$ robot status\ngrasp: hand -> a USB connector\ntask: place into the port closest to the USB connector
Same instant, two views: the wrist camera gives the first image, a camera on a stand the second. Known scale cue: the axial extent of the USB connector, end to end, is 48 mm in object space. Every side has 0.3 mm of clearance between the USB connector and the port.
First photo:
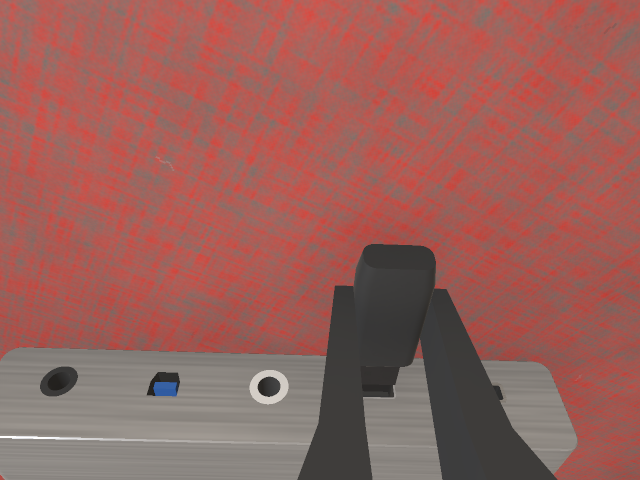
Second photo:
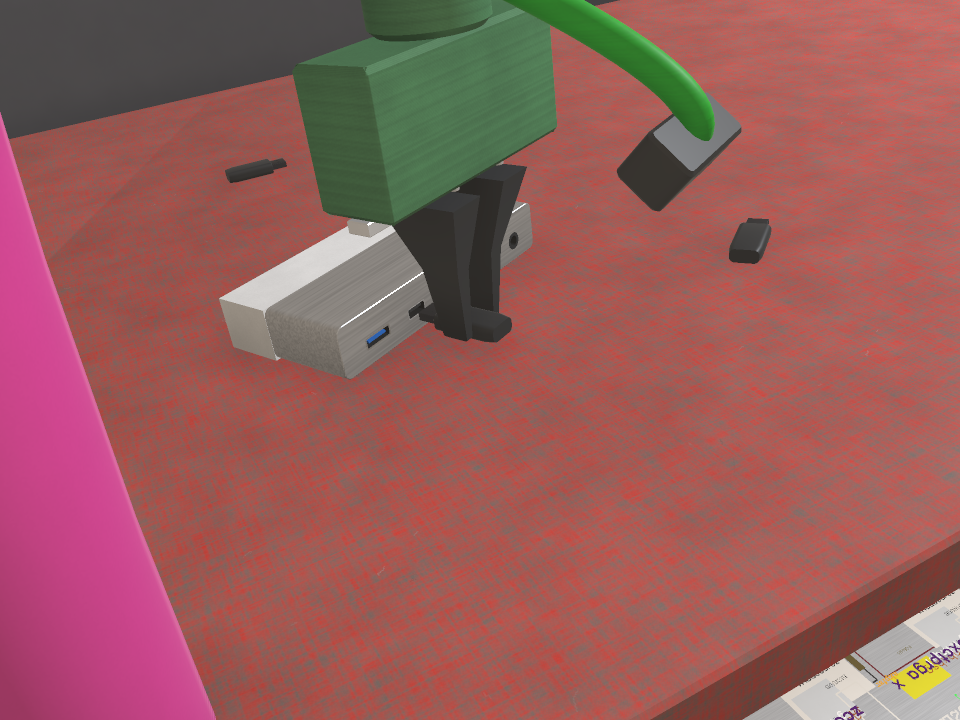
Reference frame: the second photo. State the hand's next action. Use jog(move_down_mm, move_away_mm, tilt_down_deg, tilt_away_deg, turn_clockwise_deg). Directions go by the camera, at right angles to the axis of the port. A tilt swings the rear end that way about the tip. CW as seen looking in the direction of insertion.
jog(0.3, -0.1, 0, 0, 0)
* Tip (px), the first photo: (373, 378)
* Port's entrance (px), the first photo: (372, 389)
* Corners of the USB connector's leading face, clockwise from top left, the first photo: (352, 371), (393, 372), (395, 385), (353, 384)
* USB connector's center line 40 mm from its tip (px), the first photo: (394, 281)
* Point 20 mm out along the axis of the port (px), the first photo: (380, 348)
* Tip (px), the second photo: (425, 311)
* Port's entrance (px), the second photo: (416, 309)
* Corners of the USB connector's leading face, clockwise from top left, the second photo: (418, 312), (432, 302), (433, 309), (419, 320)
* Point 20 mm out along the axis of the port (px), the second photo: (446, 317)
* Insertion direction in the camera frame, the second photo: [-0.81, -0.22, 0.54]
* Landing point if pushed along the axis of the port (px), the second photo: (416, 309)
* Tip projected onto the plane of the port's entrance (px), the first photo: (371, 389)
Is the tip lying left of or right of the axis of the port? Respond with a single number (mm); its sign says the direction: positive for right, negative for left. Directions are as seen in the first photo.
-0.2
